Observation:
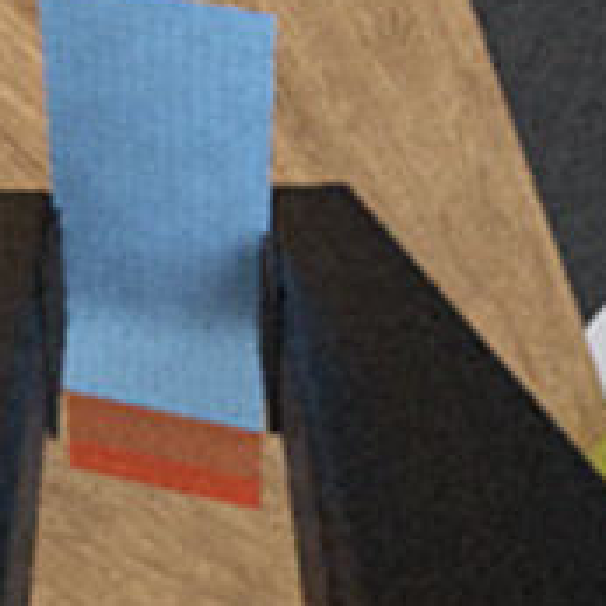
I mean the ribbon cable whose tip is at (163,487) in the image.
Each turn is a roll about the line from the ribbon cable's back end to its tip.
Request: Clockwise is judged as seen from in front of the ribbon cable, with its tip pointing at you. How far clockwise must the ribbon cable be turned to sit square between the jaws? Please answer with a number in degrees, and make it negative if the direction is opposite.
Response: 16

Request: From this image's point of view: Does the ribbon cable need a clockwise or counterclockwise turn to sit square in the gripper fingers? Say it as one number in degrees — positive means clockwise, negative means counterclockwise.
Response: -16
